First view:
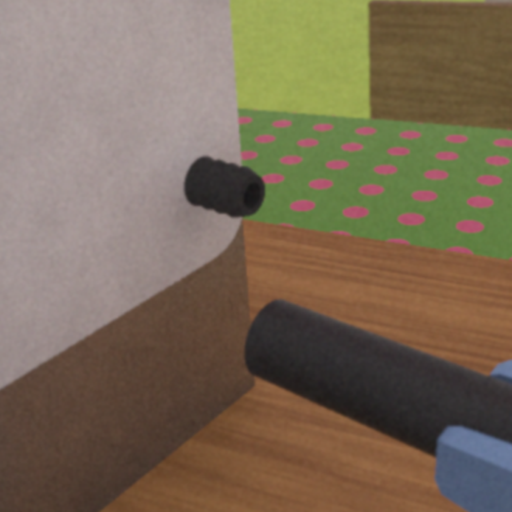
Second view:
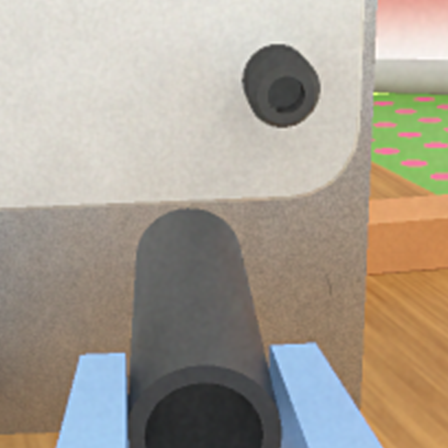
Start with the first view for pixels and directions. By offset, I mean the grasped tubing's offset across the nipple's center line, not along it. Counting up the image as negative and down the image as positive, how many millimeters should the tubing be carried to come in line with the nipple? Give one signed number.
-24.9 mm
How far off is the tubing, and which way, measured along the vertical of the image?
24.9 mm toward the bottom
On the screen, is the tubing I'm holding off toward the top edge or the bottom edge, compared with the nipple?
bottom
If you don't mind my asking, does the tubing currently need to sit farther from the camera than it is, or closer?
farther
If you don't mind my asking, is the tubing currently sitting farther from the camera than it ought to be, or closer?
closer
